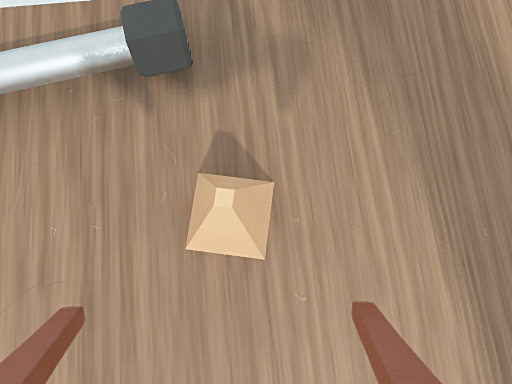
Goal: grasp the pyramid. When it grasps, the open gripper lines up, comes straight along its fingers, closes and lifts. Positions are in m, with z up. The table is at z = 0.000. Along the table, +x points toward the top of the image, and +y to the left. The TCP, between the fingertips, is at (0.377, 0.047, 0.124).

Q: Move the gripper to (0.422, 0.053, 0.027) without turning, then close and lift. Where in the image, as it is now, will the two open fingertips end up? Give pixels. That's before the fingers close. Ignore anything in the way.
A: (158, 214) and (293, 212)

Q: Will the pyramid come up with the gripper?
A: Yes

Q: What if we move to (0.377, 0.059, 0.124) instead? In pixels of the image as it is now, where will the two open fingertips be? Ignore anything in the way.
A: (41, 313) and (309, 309)

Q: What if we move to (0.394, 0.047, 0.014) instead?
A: (170, 264) and (301, 262)

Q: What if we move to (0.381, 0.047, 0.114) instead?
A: (99, 299) and (342, 295)
